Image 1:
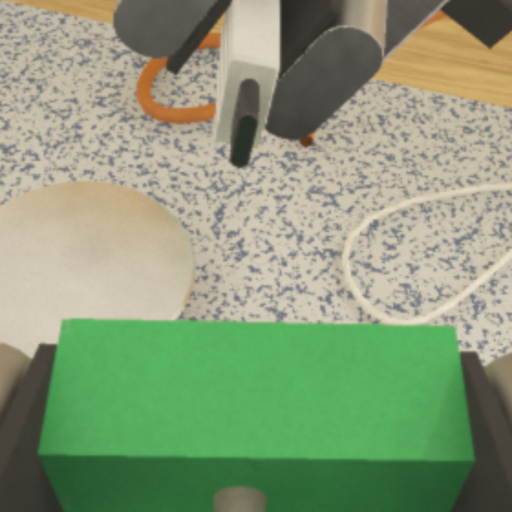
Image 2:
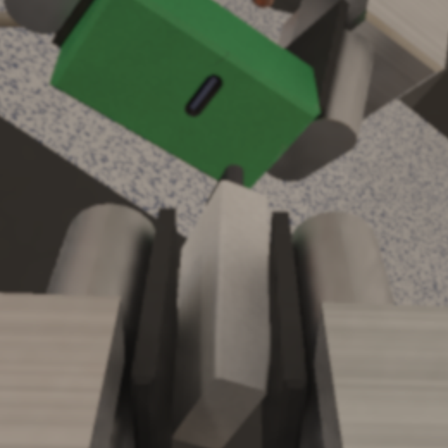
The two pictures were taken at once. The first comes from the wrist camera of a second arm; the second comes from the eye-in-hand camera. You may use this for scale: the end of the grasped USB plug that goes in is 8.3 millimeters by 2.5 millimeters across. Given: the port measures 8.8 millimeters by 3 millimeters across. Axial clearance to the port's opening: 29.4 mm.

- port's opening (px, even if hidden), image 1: [243, 364]
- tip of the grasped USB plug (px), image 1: [243, 142]
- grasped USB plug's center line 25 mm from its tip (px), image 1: [248, 25]
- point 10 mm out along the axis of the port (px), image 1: [245, 292]
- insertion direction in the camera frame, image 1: [0.00, 0.85, -0.52]
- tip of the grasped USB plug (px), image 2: [224, 187]
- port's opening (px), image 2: [203, 96]
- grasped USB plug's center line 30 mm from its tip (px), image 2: [219, 368]
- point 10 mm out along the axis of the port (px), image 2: [202, 129]
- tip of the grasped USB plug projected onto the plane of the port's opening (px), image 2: [224, 75]
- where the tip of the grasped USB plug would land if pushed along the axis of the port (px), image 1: [237, 336]

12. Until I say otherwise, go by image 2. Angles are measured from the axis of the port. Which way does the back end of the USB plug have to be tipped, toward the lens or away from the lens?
Toward the lens

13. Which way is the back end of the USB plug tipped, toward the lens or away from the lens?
Away from the lens

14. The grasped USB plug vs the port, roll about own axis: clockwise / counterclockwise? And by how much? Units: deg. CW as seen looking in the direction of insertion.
counterclockwise, 11°

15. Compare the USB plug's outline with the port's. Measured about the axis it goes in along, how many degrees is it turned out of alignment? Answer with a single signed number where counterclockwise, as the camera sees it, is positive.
+11 degrees

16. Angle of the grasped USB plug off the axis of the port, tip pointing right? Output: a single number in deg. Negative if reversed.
1

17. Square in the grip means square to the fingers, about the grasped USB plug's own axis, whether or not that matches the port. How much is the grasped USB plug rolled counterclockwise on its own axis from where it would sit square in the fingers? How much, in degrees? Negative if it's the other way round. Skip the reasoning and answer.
-23

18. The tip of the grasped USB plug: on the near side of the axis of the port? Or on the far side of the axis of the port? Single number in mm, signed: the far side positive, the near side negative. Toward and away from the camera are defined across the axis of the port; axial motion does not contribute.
-3.7

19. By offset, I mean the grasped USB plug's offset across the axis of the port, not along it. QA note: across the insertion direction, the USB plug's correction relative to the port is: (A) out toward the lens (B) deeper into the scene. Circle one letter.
B

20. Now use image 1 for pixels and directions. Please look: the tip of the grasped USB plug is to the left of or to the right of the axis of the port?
left
